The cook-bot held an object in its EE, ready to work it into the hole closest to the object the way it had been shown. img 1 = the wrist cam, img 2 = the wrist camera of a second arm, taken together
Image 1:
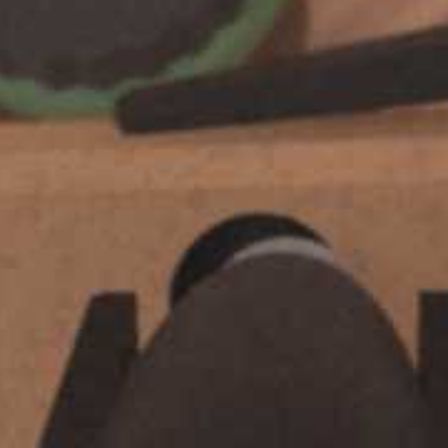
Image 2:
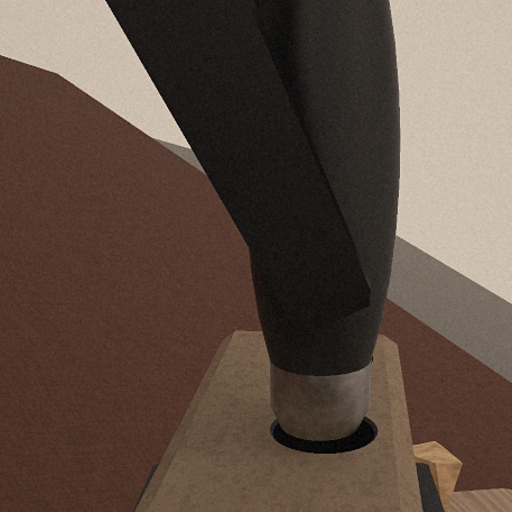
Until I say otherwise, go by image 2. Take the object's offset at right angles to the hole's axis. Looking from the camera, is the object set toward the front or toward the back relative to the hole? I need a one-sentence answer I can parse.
It is set toward the front.
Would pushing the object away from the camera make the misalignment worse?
No
